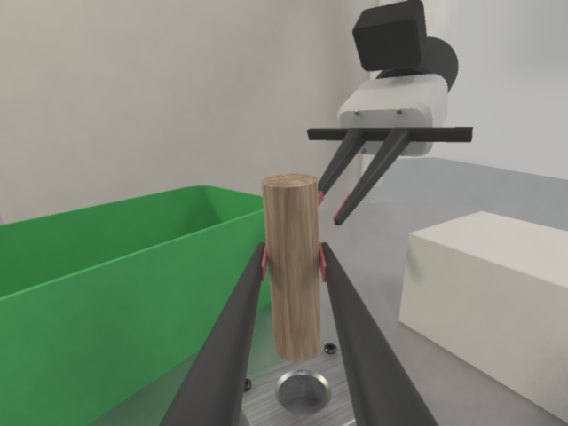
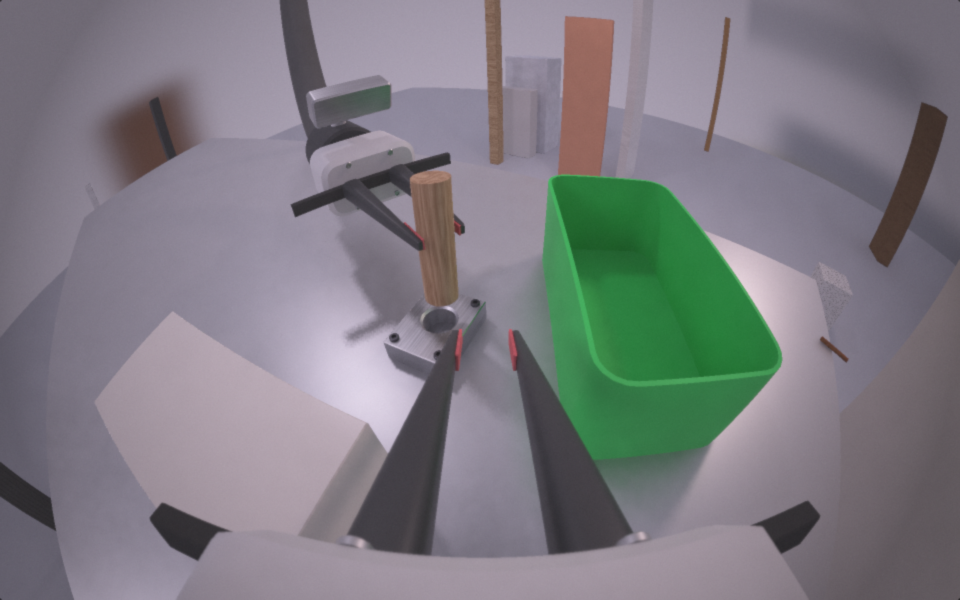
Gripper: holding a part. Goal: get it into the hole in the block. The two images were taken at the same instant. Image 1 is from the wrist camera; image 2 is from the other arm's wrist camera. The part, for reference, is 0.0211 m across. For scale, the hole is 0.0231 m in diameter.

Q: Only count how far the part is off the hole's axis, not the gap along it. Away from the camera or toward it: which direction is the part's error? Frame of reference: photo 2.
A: Toward the camera.
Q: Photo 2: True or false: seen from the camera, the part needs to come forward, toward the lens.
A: False
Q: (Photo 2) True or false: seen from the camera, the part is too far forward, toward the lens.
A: True
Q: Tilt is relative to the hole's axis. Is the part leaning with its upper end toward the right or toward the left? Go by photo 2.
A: Its upper end is leaning toward the right.
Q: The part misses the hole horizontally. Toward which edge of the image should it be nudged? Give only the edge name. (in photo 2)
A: left
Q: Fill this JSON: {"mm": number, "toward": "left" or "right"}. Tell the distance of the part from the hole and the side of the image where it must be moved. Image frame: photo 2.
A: {"mm": 4, "toward": "left"}
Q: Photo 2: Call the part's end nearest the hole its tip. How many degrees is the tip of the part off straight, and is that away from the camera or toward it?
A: 3.6°, toward the camera
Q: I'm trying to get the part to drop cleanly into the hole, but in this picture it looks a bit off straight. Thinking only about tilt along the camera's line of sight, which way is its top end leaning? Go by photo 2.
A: Away from the camera
